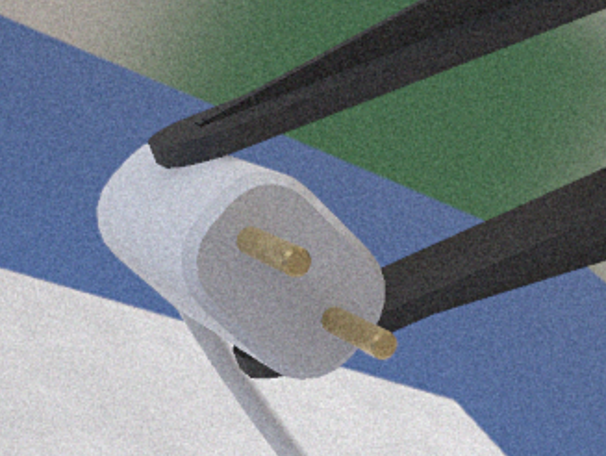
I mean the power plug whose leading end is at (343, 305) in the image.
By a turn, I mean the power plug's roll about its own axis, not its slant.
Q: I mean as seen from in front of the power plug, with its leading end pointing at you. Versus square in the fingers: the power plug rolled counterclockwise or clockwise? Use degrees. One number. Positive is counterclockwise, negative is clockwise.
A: 25.5

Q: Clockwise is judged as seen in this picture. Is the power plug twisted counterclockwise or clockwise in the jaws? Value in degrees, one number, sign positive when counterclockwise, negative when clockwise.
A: 25.5

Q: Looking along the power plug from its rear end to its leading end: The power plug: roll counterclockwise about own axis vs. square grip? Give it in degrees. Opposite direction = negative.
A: -25.5
